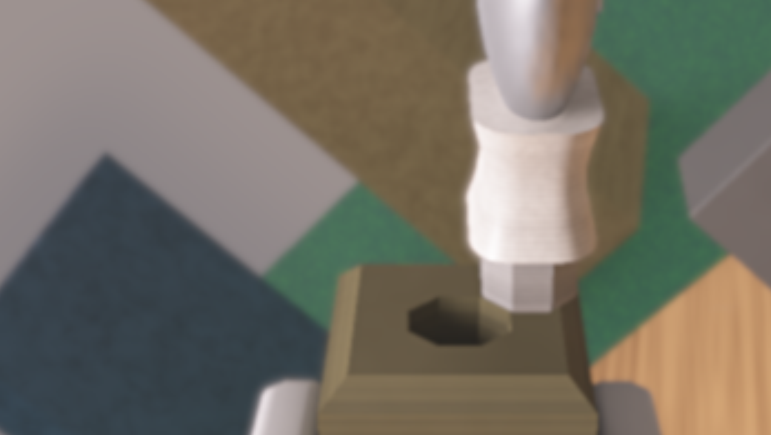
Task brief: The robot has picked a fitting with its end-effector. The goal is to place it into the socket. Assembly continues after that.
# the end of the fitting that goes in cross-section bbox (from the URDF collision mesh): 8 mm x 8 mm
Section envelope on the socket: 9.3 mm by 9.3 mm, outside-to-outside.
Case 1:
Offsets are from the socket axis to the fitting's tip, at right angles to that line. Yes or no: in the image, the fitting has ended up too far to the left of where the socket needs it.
No

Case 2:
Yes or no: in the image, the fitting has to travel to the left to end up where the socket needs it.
Yes

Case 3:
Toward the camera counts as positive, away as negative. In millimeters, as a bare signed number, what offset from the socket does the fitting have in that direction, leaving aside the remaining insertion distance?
5

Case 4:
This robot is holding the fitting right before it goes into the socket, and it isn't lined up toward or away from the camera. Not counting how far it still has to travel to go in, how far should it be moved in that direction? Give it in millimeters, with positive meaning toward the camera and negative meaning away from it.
-5 mm

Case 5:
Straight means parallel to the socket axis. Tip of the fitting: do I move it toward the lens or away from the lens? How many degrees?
Toward the lens, 4°
